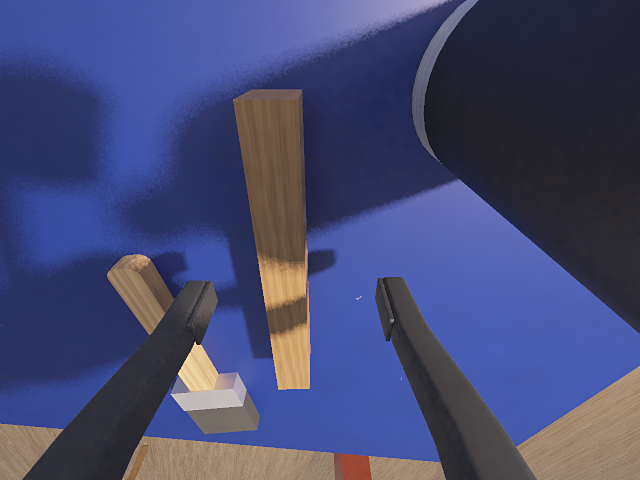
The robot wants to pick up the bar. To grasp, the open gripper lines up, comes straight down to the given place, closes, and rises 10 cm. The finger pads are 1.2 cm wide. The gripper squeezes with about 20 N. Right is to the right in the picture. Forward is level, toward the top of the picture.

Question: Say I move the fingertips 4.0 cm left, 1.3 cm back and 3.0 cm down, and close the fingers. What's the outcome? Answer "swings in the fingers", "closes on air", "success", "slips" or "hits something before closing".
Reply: hits something before closing

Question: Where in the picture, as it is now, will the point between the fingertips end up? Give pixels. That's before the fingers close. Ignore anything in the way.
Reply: (225, 269)

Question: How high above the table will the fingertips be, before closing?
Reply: 0.7 cm

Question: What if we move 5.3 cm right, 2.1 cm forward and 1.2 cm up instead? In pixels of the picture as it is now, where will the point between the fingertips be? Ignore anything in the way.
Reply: (440, 267)

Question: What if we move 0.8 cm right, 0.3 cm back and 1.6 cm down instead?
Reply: (315, 270)

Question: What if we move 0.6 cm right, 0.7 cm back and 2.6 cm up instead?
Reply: (308, 352)

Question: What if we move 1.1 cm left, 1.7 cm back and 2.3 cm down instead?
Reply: (279, 282)
